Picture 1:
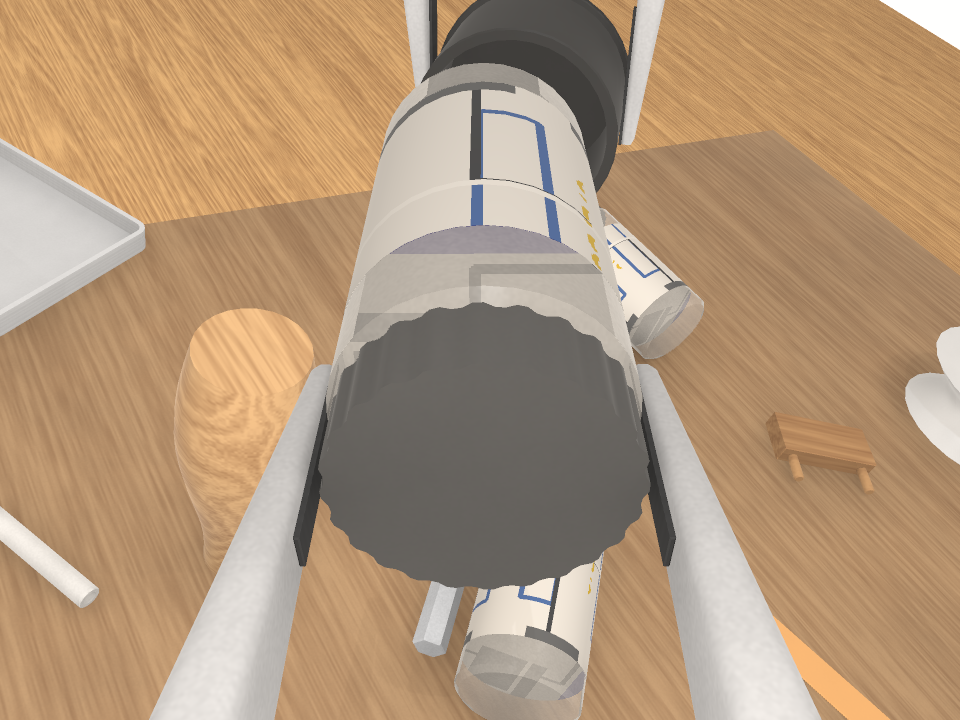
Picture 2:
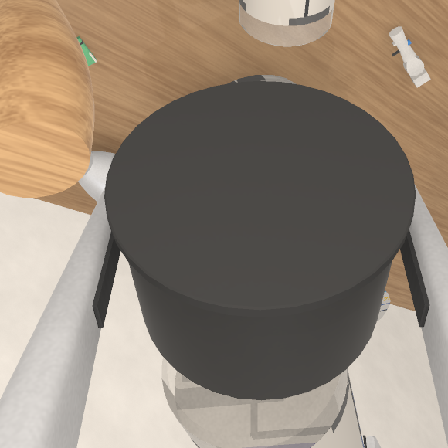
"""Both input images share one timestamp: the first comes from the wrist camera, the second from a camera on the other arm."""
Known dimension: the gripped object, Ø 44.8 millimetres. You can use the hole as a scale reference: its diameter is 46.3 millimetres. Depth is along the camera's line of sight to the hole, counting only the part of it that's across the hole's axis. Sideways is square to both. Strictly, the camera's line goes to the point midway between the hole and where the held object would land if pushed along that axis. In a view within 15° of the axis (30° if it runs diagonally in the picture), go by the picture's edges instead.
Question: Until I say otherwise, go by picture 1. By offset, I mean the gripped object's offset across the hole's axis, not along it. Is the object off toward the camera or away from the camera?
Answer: toward the camera

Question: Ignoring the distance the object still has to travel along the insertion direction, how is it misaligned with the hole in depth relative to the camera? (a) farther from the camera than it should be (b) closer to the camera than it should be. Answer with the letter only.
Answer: b

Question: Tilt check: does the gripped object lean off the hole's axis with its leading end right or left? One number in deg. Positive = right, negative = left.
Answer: -10
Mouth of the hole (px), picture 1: (512, 136)
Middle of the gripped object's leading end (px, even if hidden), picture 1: (483, 160)
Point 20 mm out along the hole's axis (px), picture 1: (498, 171)
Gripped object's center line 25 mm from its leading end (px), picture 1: (483, 215)
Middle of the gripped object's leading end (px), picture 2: (248, 350)
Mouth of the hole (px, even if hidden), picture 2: (260, 285)
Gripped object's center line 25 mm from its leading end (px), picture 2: (267, 394)
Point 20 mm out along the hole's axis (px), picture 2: (260, 332)
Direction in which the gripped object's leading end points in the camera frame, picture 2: [-0.21, -0.68, -0.70]
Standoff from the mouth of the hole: 23 mm
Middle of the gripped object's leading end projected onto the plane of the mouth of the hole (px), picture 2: (246, 299)
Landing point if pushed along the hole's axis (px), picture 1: (501, 121)

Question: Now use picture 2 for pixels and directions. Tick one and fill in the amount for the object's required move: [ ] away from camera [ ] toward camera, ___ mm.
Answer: Away from camera, 3 mm
